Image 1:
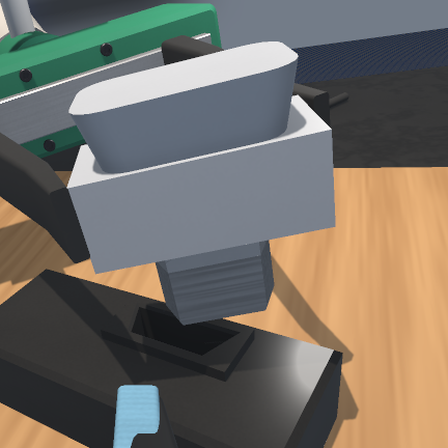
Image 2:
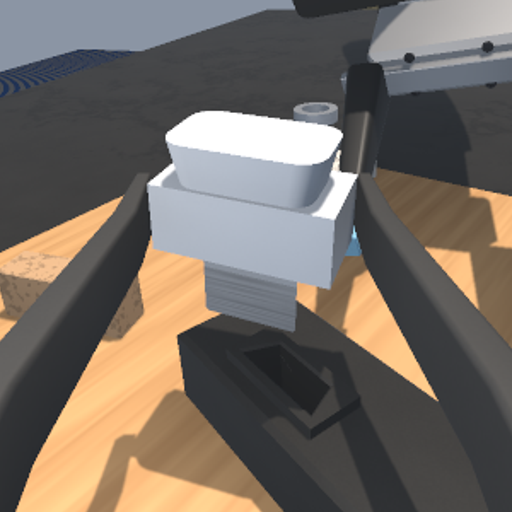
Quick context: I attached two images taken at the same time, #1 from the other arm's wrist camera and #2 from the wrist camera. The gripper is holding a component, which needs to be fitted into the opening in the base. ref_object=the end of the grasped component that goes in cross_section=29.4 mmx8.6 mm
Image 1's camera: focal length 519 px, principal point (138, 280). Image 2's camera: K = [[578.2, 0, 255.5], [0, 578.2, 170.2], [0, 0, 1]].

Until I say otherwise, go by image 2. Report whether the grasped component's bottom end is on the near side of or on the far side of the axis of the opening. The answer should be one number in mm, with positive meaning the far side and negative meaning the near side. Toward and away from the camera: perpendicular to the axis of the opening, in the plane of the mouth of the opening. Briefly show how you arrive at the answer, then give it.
Image 2: leading end at (254, 312), opening at (289, 370)
Image 1: leading end at (222, 308), opening at (174, 329)
Let g be the gap along the axis, d the offset away from image 2's camera, and s the offset to the right in image 2
s ≈ -9.4 mm
In image 2 it looks 17.6 mm out along the axis: 0.75 g + 0.67 d + 0.02 s = 17.6
In image 1 it looks 3.6 mm out along the axis: 0.77 g - 0.61 d - 0.22 s = 3.6
Solving: g = 12.2 mm, d = 12.9 mm
So: 12.9
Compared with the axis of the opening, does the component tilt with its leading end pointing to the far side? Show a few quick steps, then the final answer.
If it were straight, the component would be seen about 54° from end-on
It's seen about 50° from end-on
Its back end leans 54 - 50 = 4° to the near side, so its leading end points to the far side
So: Yes
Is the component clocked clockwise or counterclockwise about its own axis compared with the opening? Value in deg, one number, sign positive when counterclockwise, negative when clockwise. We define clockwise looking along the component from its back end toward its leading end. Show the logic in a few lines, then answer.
Across its leading end, its midline runs from (215, 302) to (295, 323)
Matched to the opening, that would run from (230, 290) to (280, 337)
So it's rolled about 34° counterclockwise
So: 34
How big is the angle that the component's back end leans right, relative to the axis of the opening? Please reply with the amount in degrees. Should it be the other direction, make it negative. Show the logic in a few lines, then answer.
Leading end at (254, 312)
50 mm back along its center line: (254, 168)
If it were straight, that would be at (242, 165)
The difference has a component of 12.0 px right
At about 3.6 px/mm, that's 12.0 / 3.6 = 3.3 mm
Its back end leans asin(3.3 / 50) = 4° that way, so its leading end points left
So: 4
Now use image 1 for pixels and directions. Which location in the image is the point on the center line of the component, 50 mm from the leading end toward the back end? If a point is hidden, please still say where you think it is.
(187, 124)
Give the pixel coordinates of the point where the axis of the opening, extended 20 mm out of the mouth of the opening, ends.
(166, 273)
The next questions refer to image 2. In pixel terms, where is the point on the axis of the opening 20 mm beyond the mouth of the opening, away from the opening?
(286, 315)
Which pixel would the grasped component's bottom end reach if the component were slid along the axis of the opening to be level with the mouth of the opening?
(257, 344)
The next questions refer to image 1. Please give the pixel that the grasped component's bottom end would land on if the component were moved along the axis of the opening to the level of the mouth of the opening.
(224, 343)
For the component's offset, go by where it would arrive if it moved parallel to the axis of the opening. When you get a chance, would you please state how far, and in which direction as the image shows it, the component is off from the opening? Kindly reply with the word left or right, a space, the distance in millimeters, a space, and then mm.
right 13.7 mm
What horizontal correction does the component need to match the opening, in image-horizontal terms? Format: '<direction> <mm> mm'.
left 13.7 mm
